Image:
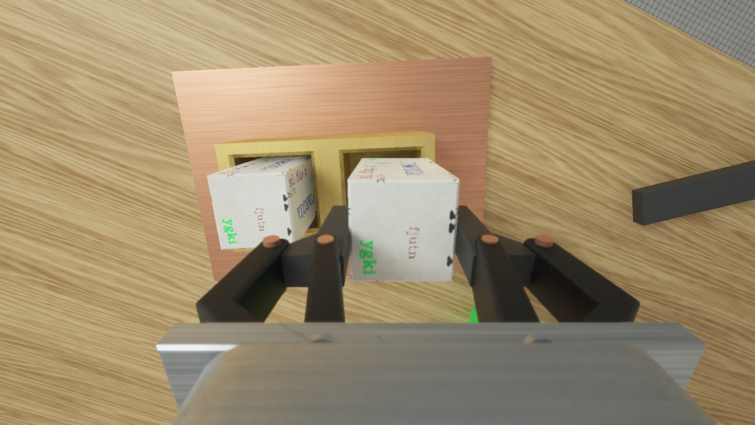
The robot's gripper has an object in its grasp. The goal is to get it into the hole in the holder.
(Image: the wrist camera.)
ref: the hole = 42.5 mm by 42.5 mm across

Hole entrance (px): (383, 190)
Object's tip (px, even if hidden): (394, 190)
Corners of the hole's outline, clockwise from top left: (342, 153), (421, 149), (421, 225), (347, 228)
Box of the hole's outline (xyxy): [342, 149, 421, 228]
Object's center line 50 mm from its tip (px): (398, 213)
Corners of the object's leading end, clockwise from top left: (364, 159), (425, 159), (423, 219), (364, 219)
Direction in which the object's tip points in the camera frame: [0.02, -0.25, 0.97]

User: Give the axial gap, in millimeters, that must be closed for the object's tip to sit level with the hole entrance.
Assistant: Can't tell exactly from nearly end-on: roughly 0 to 12 mm. A side view would help.
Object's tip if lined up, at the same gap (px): (383, 190)
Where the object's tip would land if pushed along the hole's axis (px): (394, 189)
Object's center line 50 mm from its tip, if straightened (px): (400, 216)

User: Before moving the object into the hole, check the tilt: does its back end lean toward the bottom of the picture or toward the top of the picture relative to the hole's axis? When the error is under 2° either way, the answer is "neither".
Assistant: neither

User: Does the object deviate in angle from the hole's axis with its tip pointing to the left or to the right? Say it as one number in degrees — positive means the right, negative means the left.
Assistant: 0.8

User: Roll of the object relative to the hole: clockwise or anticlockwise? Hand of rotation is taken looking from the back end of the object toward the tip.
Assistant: Clockwise

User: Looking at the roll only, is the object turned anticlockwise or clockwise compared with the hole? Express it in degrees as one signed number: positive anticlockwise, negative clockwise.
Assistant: -2.4
